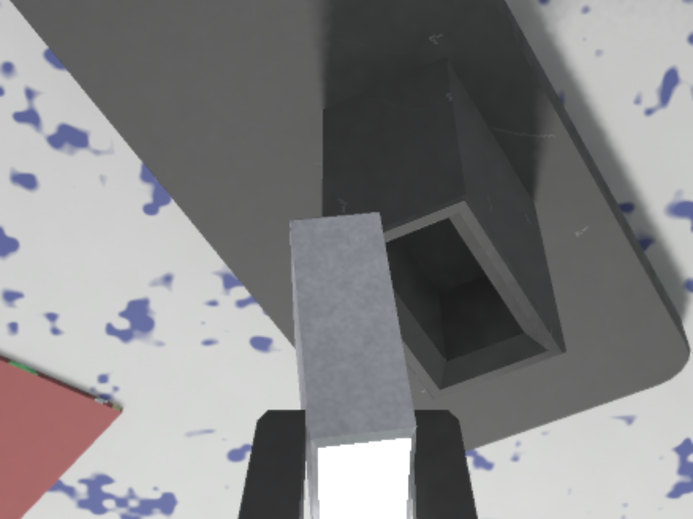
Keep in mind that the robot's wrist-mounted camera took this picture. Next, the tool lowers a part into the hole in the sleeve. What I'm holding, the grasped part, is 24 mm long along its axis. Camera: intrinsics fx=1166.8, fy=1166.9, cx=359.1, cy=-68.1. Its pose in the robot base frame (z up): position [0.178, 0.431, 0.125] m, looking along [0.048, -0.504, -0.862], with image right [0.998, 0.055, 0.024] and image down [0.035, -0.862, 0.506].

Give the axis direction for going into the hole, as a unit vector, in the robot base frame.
[0.00, 0.00, -1.00]
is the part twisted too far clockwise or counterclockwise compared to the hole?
clockwise
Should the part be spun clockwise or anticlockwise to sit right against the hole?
anticlockwise
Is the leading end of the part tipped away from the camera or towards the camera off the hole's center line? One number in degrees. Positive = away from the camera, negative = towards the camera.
-7
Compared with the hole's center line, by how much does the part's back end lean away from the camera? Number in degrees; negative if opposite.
7
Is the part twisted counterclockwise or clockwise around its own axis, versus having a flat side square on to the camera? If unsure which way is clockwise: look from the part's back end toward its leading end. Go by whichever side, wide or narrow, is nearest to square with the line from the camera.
Clockwise
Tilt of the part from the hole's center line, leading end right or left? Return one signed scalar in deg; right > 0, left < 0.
-5
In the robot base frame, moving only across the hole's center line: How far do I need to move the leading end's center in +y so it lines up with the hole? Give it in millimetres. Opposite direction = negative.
-12.7
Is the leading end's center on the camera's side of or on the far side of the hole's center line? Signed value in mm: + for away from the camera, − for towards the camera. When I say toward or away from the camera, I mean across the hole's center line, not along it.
-14.2
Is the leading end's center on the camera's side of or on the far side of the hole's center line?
Camera's side
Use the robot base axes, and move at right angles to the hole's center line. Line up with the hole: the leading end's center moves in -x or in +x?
+x
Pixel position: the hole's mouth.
x=448, y=306
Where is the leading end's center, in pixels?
x=334, y=274
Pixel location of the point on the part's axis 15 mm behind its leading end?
x=351, y=407
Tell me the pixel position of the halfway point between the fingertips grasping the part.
x=358, y=425
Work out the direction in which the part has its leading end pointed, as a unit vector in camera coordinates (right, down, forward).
[-0.12, -0.60, 0.79]
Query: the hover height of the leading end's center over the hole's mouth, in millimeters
7.6
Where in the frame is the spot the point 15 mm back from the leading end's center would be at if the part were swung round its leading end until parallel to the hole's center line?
x=335, y=397
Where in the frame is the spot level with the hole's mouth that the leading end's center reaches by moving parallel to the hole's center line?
x=334, y=222
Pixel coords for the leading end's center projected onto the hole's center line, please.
x=455, y=359
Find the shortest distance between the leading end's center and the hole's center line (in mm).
18.8
